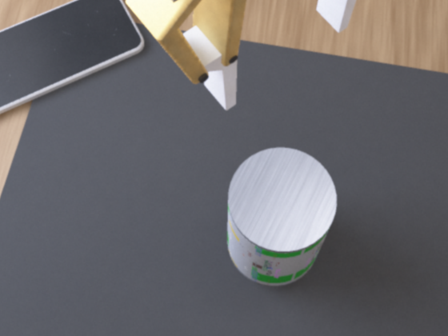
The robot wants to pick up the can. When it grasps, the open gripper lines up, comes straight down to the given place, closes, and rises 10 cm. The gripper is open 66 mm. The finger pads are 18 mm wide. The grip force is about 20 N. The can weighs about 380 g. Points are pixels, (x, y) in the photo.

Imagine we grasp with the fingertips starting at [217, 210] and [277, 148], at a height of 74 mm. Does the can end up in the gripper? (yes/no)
no
